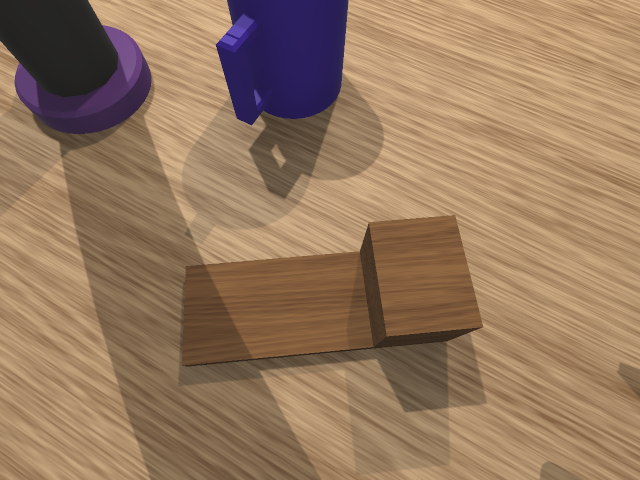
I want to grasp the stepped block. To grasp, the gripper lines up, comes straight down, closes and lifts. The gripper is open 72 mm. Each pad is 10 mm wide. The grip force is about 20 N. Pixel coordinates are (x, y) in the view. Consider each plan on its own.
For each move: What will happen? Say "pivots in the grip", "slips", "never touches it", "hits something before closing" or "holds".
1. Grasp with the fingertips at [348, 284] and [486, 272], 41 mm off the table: holds
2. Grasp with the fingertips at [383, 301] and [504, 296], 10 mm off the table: hits something before closing
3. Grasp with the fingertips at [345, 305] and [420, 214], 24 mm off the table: slips
